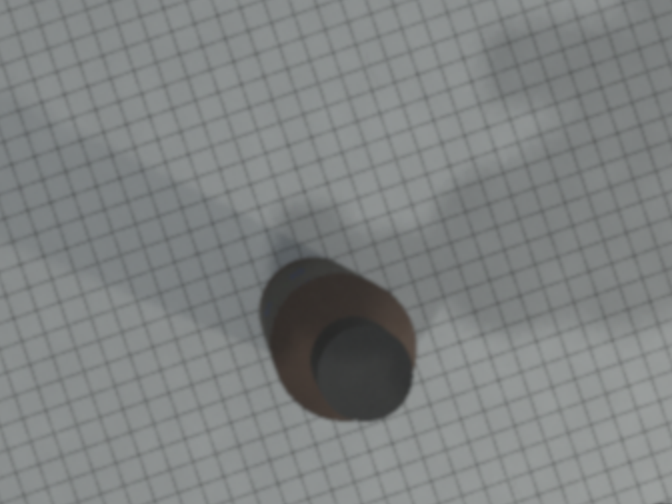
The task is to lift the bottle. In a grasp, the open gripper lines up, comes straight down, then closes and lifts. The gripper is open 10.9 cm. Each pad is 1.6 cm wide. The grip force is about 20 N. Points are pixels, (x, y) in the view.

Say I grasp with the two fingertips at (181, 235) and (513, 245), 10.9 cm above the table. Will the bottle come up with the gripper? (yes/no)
no
